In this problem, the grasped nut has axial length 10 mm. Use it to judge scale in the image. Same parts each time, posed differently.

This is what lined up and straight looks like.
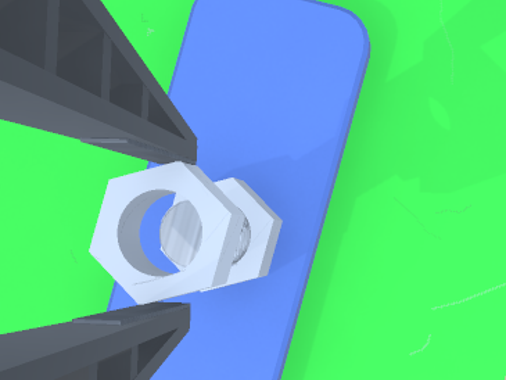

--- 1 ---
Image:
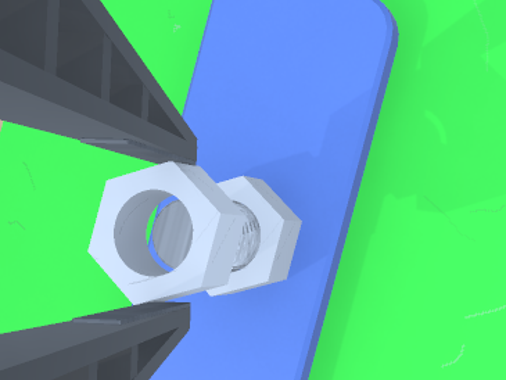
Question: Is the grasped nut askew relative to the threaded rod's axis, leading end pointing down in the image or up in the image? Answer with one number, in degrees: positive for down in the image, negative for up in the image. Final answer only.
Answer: 0
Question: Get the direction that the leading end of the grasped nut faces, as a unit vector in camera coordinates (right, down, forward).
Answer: [0.25, 0.05, 0.97]

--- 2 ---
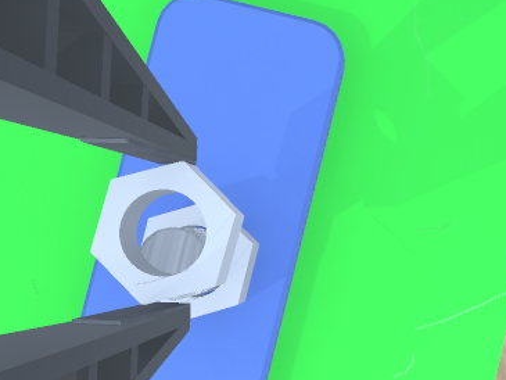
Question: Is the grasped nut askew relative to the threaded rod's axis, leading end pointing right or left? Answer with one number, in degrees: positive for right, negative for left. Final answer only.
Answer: 0
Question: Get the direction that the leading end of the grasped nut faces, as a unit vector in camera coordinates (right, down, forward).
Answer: [0.00, 0.04, 1.00]

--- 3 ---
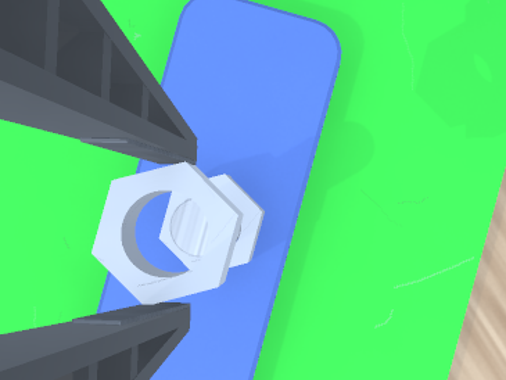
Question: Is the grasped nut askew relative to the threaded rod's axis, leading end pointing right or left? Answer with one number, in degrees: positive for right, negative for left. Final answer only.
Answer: 0
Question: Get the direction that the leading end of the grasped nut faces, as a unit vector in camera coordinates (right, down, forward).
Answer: [-0.05, 0.00, 1.00]

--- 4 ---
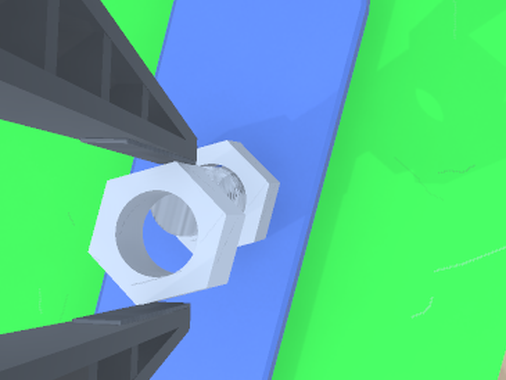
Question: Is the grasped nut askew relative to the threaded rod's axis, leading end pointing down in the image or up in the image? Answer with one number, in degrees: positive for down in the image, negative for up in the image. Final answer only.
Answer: 3
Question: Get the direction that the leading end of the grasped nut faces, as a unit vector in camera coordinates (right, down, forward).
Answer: [0.16, 0.02, 0.99]

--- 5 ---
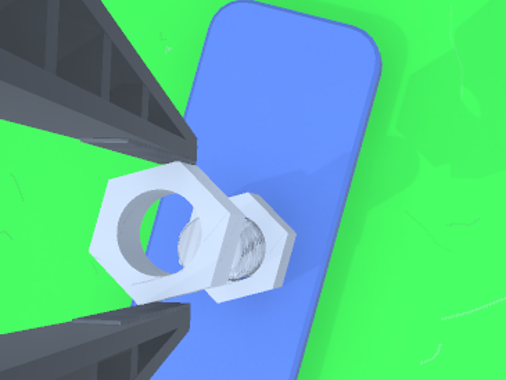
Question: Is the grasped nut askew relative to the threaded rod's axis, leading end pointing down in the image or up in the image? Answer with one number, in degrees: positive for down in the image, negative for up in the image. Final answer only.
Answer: 0
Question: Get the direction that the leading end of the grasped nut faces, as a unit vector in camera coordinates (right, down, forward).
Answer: [0.10, 0.04, 0.99]

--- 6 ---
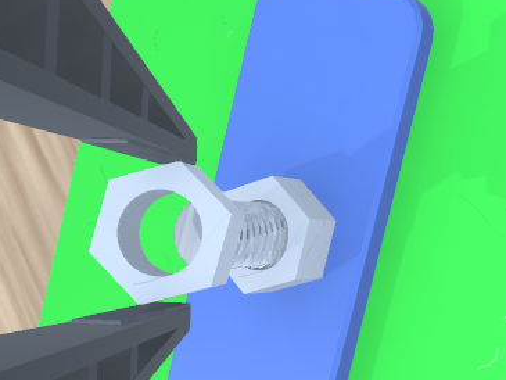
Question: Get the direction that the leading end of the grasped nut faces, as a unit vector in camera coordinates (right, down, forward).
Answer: [0.08, 0.04, 1.00]

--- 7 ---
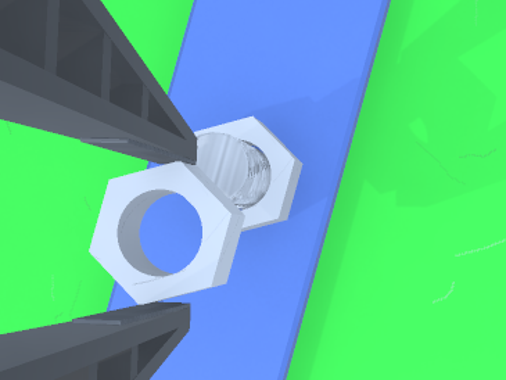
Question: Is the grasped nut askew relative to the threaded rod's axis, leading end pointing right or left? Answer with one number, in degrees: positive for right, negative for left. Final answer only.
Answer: 0
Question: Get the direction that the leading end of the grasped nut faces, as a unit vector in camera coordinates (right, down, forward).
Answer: [0.08, 0.04, 1.00]
